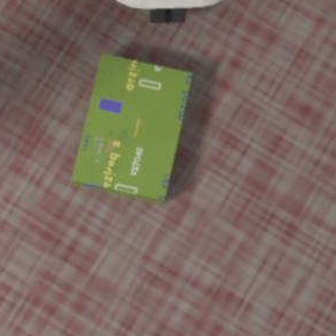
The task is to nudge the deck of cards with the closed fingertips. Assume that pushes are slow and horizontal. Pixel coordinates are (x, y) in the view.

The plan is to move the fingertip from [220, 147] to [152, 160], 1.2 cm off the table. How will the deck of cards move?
It slides, and turns clockwise by about 25° (seen from above).
